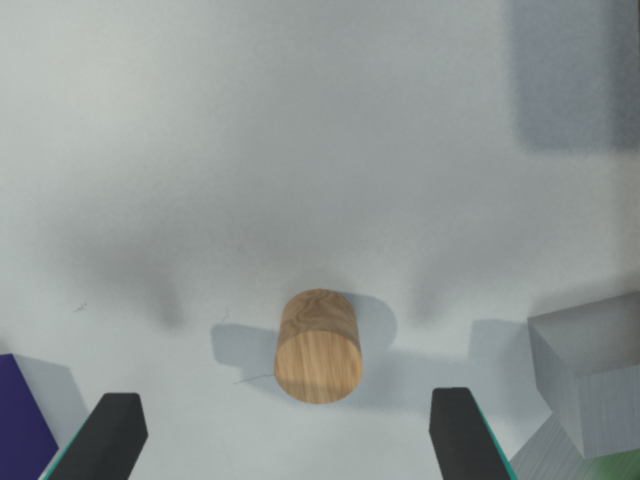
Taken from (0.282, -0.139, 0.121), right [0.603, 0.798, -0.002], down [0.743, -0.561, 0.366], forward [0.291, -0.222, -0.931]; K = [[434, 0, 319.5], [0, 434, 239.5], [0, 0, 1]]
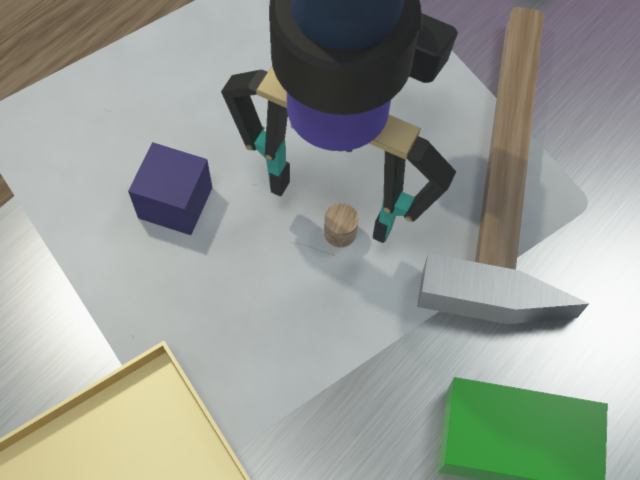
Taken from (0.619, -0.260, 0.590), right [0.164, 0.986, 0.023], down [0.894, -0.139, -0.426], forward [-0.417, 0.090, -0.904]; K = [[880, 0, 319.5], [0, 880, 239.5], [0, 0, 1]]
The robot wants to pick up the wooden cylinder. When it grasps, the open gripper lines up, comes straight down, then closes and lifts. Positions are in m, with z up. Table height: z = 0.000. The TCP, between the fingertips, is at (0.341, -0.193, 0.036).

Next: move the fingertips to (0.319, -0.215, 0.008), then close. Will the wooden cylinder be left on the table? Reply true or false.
true

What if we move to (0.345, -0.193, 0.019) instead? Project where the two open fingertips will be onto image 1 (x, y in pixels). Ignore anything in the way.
(177, 380) and (423, 376)

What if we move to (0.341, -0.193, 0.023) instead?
(163, 379) and (418, 375)
